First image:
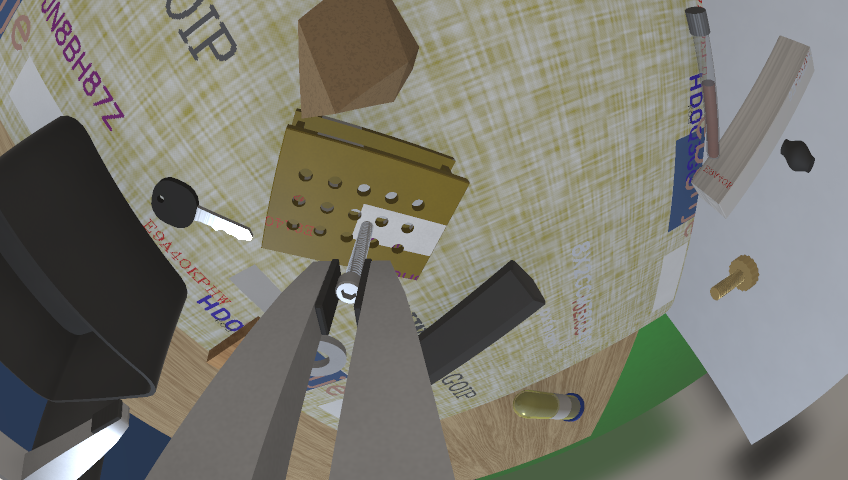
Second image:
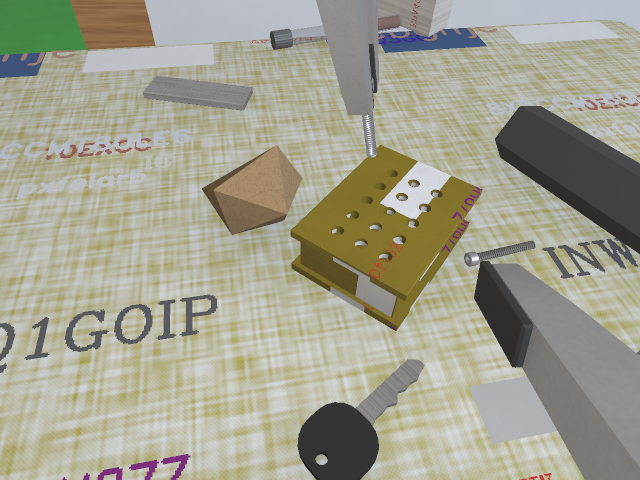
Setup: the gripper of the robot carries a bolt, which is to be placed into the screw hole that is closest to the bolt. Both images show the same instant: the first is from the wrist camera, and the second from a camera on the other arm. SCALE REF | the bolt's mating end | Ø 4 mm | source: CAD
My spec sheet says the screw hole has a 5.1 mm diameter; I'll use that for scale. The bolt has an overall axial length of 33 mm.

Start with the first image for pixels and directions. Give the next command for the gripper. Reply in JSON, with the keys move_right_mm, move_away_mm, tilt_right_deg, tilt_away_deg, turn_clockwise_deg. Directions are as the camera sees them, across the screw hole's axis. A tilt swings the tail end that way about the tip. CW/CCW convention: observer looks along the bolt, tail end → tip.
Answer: {"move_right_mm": -0.1, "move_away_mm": 0.7, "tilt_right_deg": 10, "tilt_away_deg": 10, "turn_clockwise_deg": 0}
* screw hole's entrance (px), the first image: (363, 190)
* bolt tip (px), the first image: (367, 226)
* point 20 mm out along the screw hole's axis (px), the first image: (366, 221)
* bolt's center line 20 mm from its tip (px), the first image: (357, 261)
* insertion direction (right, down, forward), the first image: [-0.19, -0.60, 0.78]
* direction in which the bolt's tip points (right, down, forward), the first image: [-0.02, -0.46, 0.89]
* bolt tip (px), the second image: (371, 154)
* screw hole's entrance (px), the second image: (366, 200)
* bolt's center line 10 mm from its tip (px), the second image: (369, 134)
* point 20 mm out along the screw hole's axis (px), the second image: (372, 162)
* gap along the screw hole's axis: 23.8 mm
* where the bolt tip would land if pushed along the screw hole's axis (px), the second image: (365, 199)
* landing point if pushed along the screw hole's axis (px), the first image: (363, 188)
